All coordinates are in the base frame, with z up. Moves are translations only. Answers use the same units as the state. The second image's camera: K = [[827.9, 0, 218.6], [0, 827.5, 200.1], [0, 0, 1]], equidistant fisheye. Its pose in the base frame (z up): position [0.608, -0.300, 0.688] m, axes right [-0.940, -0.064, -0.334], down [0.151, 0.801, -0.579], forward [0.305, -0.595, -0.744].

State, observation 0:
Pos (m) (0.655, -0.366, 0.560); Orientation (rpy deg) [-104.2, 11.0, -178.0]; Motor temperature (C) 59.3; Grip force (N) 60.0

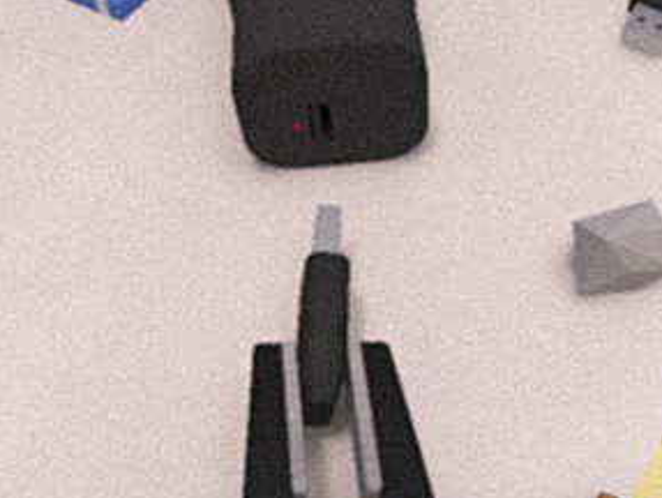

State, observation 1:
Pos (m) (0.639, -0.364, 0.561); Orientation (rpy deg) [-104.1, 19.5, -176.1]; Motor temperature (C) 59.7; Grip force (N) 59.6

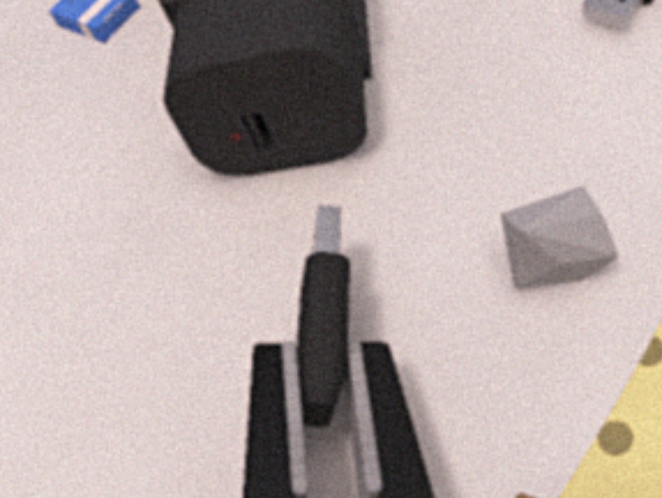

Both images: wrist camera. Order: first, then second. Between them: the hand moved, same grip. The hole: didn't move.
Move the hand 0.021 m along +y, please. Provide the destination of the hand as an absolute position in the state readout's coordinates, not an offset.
(0.639, -0.343, 0.561)
